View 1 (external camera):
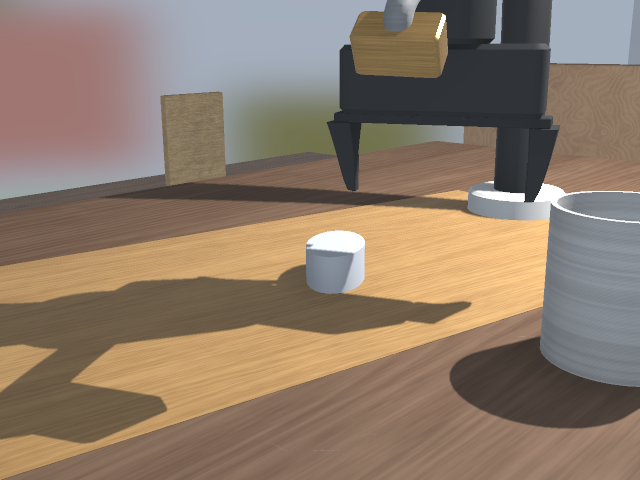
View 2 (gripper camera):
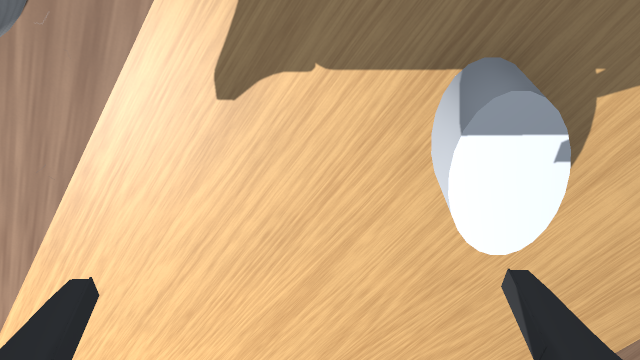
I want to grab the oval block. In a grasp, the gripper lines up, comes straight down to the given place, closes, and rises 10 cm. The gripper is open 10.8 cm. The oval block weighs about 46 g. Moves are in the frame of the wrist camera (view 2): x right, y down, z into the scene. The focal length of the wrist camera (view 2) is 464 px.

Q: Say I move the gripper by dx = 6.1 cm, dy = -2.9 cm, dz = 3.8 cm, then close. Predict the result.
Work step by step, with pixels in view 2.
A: Open fingertips: [326, 177] and [633, 173]
Their height above the table: 1.6 cm
Way in: clear.
The fingers overlap it by 0.9 cm from their tips.
Width at the pads: 4.0 cm
Once gripped, the pads press on it head-on.
Weight: about 46 g
Center of mass: [495, 162], 0.3 cm horizontally from the middle of where it's gripped
The pads can hold that.
Answer: It's held firmly, and lifts cleanly.
